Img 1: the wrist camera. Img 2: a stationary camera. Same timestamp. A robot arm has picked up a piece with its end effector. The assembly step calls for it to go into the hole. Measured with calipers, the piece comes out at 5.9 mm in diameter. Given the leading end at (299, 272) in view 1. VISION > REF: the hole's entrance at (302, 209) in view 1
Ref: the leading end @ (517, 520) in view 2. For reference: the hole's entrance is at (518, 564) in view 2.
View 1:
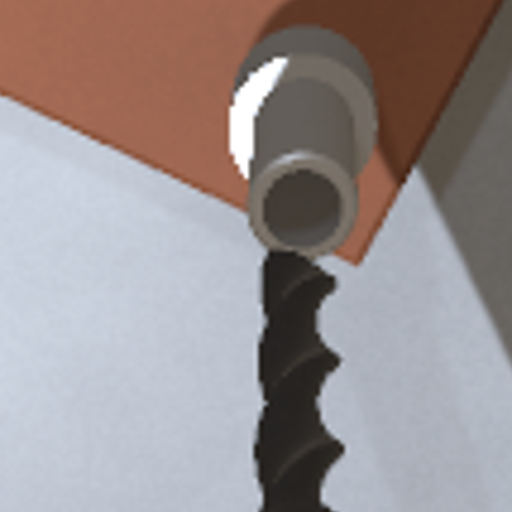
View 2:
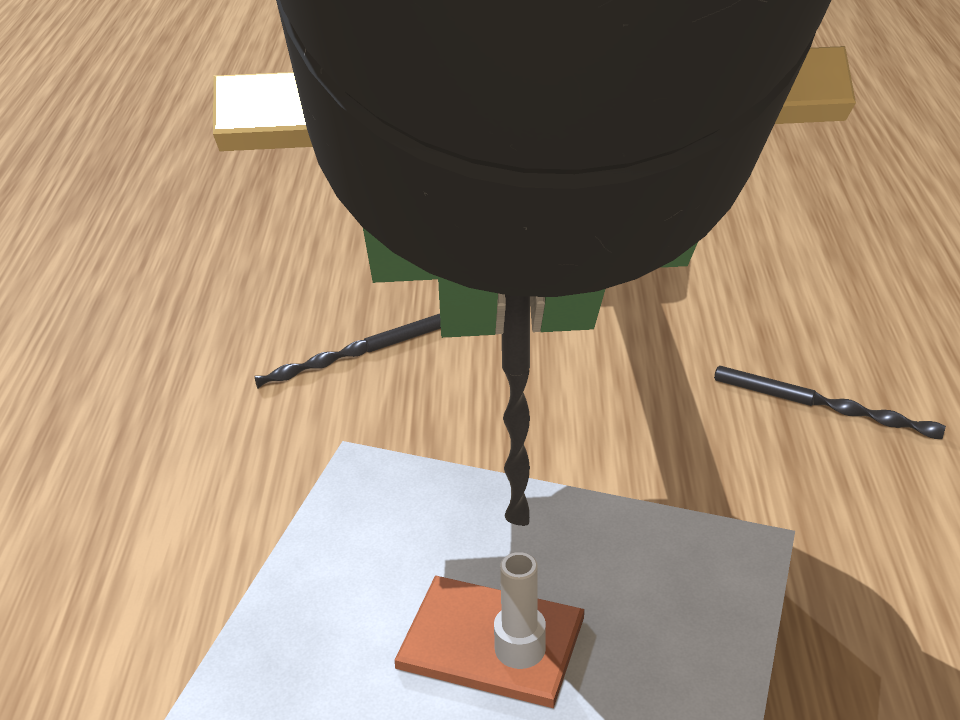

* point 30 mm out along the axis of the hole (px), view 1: (301, 349)
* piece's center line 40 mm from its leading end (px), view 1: (300, 503)
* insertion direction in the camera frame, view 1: [0.09, -0.53, 0.84]
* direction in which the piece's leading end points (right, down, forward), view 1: [0.08, -0.54, 0.84]
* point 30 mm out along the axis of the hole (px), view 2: (517, 472)
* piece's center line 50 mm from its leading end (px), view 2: (515, 350)
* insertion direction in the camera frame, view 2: [0.03, 0.80, 0.60]
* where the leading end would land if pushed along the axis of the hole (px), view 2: (517, 564)
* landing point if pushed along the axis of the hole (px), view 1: (299, 209)
